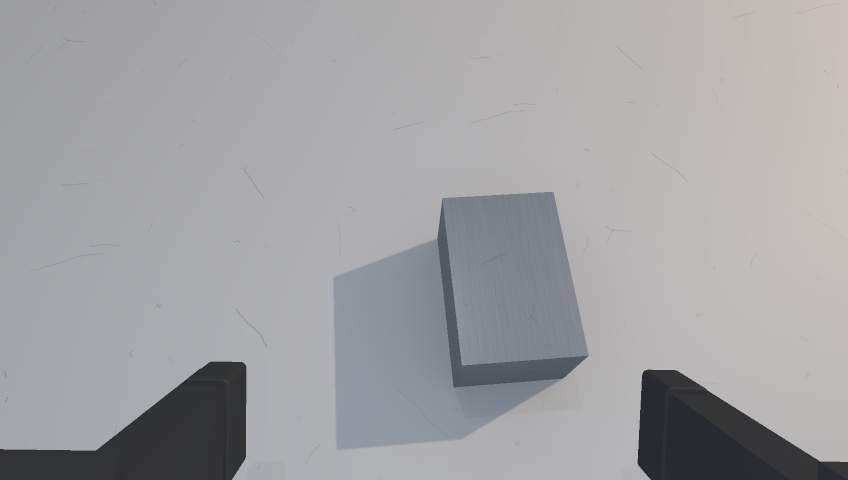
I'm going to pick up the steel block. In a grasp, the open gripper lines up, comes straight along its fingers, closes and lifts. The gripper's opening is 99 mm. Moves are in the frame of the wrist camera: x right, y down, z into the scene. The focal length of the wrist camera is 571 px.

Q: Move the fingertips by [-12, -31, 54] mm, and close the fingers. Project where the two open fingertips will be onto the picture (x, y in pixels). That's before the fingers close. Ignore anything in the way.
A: [260, 275] and [546, 281]

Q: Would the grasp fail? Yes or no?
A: Yes

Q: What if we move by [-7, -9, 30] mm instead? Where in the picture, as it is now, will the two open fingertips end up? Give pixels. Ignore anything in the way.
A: [253, 353] and [578, 359]

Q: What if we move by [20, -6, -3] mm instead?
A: [326, 390] and [725, 397]

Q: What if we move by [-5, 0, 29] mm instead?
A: [260, 382] and [587, 388]

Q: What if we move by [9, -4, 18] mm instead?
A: [298, 380] and [647, 386]

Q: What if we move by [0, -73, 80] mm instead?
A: [310, 162] and [562, 169]

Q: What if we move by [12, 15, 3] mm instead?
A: [298, 466] and [683, 472]

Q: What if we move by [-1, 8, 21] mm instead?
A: [266, 419] and [609, 424]
